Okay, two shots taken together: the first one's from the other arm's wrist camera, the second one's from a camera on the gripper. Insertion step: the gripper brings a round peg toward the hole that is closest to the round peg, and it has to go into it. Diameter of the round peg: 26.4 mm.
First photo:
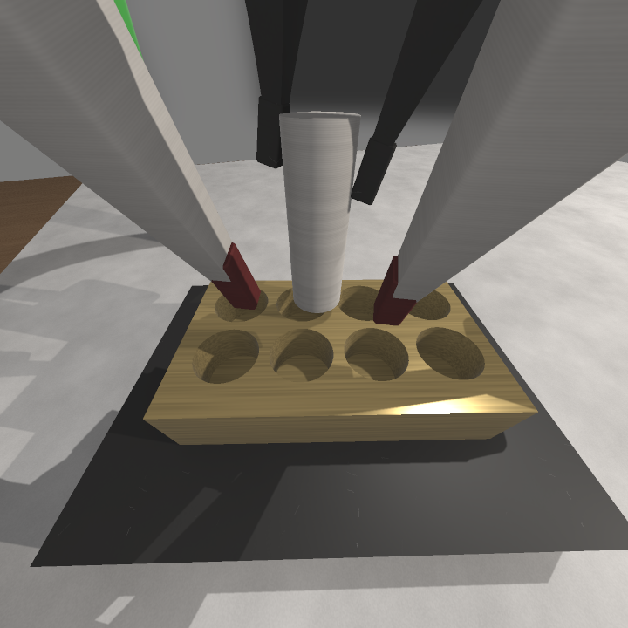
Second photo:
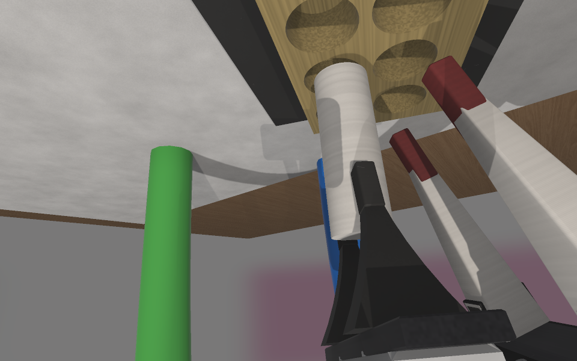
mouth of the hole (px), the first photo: [302, 302]
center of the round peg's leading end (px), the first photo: [316, 296]
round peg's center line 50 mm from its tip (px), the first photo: [318, 204]
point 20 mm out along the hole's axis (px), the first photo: [301, 275]
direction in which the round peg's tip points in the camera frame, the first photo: [-0.01, 0.70, 0.71]
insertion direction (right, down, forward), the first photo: [-0.01, 0.70, 0.71]
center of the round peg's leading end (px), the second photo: [340, 80]
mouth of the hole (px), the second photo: [333, 78]
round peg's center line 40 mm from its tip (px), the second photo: [350, 153]
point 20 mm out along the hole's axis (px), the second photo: [337, 110]
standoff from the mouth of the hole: 0.0079 m
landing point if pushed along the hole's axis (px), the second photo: [338, 67]
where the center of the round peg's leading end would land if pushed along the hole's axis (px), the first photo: [316, 306]

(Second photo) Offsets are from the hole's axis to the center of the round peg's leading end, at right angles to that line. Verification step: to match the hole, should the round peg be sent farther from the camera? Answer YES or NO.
YES

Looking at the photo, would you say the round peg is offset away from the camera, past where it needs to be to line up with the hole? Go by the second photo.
No

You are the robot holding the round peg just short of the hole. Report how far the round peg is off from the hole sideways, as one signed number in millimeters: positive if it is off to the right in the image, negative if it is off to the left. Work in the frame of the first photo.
+8.2 mm

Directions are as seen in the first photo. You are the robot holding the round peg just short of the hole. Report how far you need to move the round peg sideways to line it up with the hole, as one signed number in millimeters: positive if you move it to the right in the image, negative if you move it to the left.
-8.2 mm
